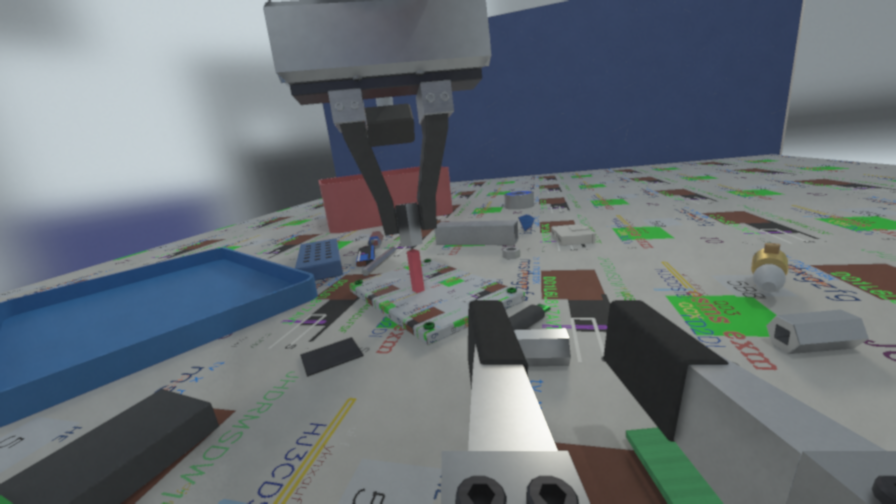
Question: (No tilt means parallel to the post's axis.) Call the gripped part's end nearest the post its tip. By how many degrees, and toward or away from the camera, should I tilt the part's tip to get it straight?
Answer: 6 degrees, away from the camera.

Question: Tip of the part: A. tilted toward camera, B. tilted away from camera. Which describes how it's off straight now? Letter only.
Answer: A

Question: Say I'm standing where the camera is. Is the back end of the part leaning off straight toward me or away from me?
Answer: Away
